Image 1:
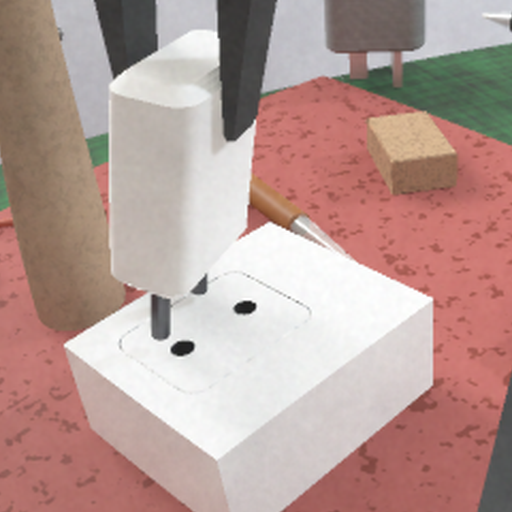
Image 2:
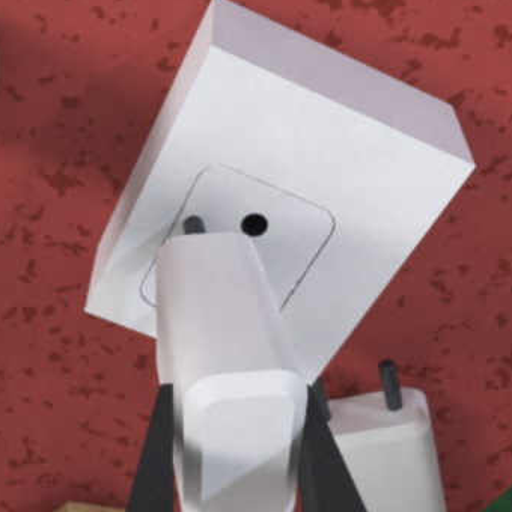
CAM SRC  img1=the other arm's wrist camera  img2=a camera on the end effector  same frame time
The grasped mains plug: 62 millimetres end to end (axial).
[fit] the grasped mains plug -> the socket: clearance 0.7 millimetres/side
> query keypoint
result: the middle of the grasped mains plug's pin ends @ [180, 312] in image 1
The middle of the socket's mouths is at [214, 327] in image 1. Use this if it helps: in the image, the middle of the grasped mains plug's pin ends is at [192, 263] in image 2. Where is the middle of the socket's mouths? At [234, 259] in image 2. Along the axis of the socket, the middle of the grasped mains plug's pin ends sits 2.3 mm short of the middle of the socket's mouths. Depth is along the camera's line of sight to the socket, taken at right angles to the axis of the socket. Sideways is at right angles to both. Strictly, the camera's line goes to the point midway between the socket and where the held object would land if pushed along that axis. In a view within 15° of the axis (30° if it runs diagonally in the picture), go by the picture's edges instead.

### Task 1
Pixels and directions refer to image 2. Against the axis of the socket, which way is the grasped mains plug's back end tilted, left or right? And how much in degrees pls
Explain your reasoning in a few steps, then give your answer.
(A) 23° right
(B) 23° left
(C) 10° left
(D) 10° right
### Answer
Tip at [192, 263]
50 mm back along its center line: [232, 418]
If it were straight, that would be at [180, 430]
The difference has a component of 50.8 px right
At about 5.89 px/mm, that's 50.8 / 5.89 = 8.6 mm
Its back end leans asin(8.6 / 50) = 10° that way, so its tip points left
Answer: D
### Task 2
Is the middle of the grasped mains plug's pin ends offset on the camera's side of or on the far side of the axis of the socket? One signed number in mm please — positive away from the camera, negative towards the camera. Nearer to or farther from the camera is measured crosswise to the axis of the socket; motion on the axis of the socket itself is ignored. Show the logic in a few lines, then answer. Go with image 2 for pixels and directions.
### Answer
Image 2: tip at [192, 263], socket at [234, 259]
Image 1: tip at [180, 312], socket at [214, 327]
Let g be the gap along the axis, d the offset away from image 2's camera, and s the offset to the right in image 2
s ≈ -8.8 mm
In image 2 it looks 0.8 mm out along the axis: 0.56 g + 0.83 d + 0.03 s = 0.8
In image 1 it looks 4.8 mm out along the axis: 0.81 g - 0.5 d - 0.32 s = 4.8
Solving: g = 2.3 mm, d = -0.3 mm
Answer: -0.3
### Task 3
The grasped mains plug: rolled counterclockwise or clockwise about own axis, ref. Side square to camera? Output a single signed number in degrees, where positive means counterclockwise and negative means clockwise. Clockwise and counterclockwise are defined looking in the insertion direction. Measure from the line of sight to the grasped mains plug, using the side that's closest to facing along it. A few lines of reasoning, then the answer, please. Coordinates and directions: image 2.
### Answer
Across its tip, its midline runs from [182, 264] to [202, 262]
Square to the camera, that would run from [182, 266] to [201, 261]
So it's rolled about 13° clockwise
Answer: -13
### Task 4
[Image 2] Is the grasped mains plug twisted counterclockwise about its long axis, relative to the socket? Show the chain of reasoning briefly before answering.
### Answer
Across its tip, its midline runs from [182, 264] to [202, 262]
Matched to the socket, that would run from [183, 260] to [201, 266]
So it's rolled about 24° counterclockwise
Answer: Yes
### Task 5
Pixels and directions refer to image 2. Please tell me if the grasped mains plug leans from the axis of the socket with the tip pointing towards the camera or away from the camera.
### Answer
Away
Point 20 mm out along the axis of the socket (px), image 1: [201, 253]
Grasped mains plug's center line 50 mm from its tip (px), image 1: [186, 113]
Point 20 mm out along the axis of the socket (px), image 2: [233, 317]
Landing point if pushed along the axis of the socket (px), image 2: [192, 257]
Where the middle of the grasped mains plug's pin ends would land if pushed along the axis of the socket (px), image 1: [181, 320]
